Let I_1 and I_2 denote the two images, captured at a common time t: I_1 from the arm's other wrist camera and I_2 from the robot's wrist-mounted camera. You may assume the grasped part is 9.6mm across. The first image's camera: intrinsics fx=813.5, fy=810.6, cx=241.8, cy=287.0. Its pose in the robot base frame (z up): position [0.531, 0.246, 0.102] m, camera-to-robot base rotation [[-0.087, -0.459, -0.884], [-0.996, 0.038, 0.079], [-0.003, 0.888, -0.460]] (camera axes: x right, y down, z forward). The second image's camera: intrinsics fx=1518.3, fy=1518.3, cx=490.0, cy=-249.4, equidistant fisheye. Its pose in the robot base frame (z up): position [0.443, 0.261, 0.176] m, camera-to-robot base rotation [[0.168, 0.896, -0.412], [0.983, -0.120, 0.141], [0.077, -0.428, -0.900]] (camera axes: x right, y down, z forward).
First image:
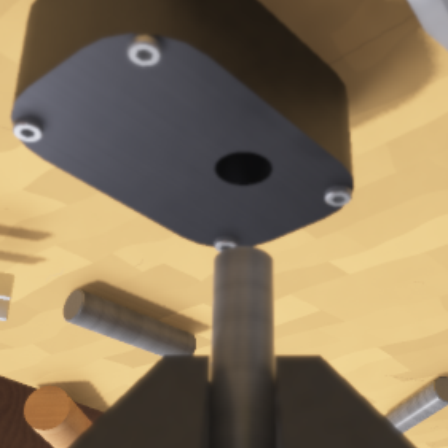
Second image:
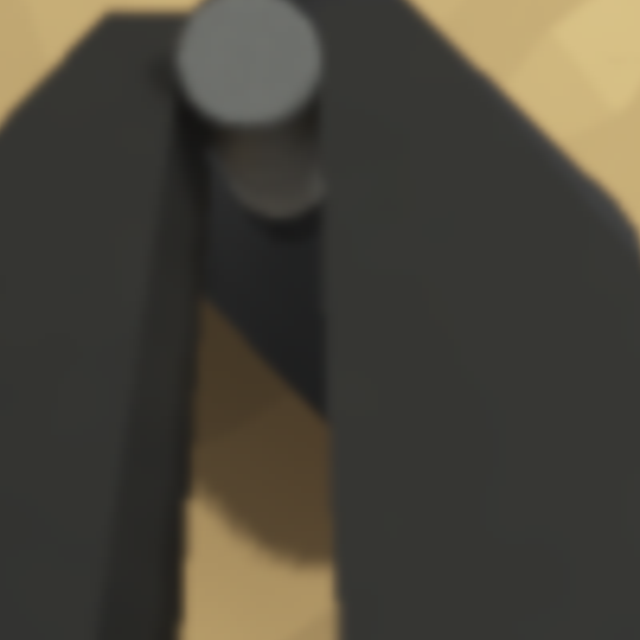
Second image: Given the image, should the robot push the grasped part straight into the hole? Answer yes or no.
Yes. It's lined up and straight, so slide it straight in.
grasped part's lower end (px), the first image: (243, 259)
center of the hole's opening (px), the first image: (243, 169)
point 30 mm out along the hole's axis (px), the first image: (243, 329)
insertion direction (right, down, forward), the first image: [0.00, -0.89, 0.46]
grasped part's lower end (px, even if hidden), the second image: (279, 166)
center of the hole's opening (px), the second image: (289, 195)
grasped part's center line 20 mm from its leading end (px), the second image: (266, 123)
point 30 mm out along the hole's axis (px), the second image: (271, 142)
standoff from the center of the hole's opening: 17.6 mm
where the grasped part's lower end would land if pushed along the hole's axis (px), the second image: (289, 194)
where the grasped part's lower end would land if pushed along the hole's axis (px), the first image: (243, 169)
